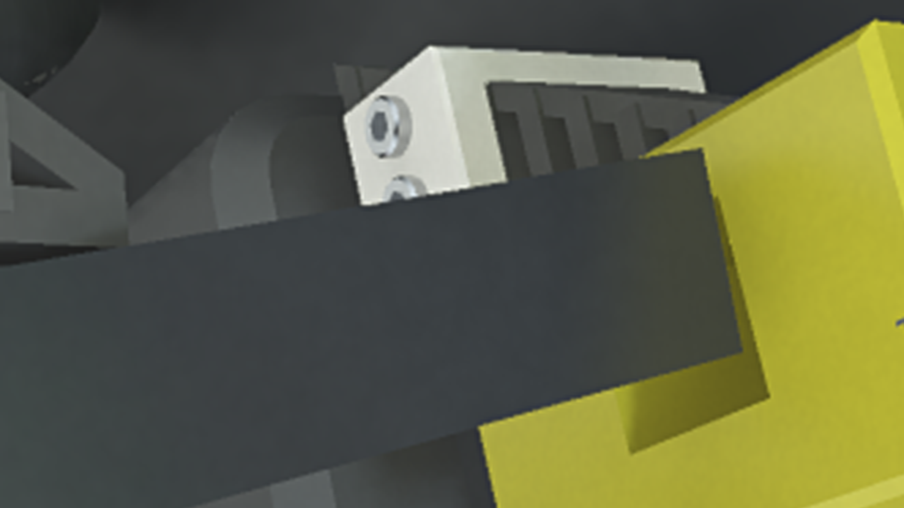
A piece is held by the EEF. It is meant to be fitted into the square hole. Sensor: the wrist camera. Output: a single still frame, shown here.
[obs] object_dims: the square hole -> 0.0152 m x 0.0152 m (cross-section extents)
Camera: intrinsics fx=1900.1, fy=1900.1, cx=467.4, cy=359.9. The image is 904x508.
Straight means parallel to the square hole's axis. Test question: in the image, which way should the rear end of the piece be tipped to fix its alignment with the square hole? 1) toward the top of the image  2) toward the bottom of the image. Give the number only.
1

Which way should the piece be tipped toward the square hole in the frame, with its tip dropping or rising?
dropping

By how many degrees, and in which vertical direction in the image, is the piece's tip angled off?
9° up

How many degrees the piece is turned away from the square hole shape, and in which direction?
13° clockwise

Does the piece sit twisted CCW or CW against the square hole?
It sits twisted 13° CW.

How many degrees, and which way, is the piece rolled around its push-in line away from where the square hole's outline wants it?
13° clockwise.

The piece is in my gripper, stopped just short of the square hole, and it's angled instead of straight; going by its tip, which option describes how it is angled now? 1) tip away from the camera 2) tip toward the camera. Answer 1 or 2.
1

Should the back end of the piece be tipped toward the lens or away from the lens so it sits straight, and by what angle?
Away from the lens, 2°

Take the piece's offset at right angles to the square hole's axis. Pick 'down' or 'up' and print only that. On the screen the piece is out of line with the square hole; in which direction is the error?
up

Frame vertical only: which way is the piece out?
Toward the top

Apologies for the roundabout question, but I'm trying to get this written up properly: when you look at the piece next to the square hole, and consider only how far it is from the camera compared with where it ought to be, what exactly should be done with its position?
Move it farther from the camera

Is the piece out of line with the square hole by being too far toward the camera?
Yes
